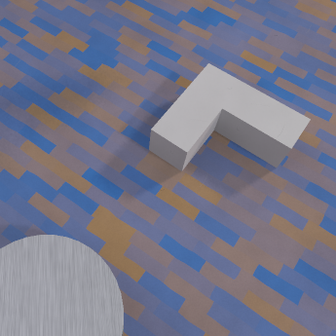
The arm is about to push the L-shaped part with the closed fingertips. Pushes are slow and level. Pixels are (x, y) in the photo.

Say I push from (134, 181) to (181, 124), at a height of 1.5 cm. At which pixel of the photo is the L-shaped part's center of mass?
(222, 120)

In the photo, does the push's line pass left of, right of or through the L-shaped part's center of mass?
Left of it

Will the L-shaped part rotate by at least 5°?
Yes.
